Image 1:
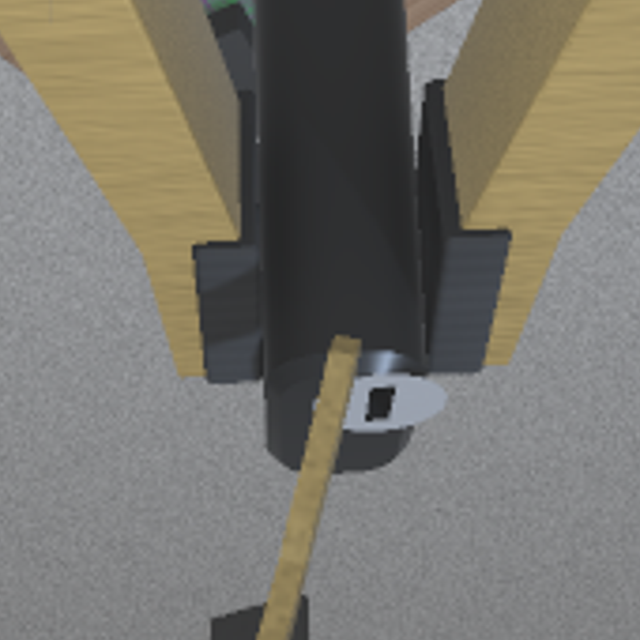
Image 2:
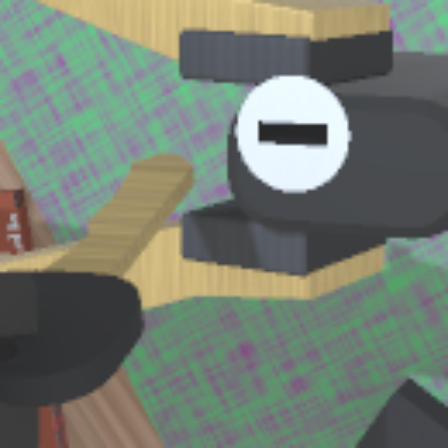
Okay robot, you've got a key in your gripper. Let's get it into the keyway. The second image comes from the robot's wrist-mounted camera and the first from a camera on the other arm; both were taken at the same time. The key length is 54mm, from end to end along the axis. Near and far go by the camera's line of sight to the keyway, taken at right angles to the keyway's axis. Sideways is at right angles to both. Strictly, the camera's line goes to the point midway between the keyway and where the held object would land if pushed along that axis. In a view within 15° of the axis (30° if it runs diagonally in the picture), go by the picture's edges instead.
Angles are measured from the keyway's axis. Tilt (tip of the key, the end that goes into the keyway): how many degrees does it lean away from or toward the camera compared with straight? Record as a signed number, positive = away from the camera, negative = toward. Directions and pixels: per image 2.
-7°
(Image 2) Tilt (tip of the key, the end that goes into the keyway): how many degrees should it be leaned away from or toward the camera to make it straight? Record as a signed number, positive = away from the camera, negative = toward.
7°
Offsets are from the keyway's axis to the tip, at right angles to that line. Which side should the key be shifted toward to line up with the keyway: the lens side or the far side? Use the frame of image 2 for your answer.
the lens side
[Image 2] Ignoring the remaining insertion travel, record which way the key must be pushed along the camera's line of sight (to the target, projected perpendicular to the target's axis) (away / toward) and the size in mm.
Toward, 16.1 mm
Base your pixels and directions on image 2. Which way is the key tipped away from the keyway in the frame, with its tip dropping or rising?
rising
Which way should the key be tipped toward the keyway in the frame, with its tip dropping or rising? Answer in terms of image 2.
dropping
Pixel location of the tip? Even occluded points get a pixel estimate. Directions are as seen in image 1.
(347, 344)
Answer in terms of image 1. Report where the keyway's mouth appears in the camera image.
(379, 404)
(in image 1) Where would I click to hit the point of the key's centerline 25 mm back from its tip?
(286, 588)
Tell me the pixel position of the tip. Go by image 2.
(170, 162)
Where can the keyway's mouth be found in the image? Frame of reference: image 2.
(292, 133)
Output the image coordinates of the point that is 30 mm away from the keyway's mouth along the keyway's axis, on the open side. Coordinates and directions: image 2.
(213, 172)
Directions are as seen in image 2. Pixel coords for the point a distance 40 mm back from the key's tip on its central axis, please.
(40, 319)
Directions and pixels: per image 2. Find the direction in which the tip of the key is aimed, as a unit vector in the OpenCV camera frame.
[0.23, -0.47, 0.85]
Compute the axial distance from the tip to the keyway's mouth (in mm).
0.8 mm
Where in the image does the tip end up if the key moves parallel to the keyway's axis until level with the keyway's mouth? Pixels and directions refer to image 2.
(172, 161)
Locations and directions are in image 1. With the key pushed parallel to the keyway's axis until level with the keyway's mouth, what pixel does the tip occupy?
(347, 336)
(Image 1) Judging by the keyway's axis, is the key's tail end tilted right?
No
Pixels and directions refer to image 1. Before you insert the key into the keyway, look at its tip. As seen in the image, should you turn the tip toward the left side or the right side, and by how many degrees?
The left side, 15 degrees
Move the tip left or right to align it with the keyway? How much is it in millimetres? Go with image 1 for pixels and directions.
Right, 3.0 mm
